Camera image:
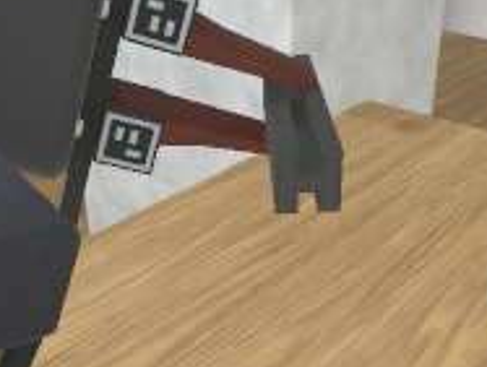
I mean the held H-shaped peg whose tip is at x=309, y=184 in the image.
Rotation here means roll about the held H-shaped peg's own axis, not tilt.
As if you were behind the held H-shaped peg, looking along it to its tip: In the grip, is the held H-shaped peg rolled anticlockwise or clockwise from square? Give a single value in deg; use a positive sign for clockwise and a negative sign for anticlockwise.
18

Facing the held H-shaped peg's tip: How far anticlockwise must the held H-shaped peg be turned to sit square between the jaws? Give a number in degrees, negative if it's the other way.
-18

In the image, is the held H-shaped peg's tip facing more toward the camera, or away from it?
toward

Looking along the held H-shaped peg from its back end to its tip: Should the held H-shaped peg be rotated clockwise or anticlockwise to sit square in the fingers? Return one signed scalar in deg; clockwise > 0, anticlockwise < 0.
-18
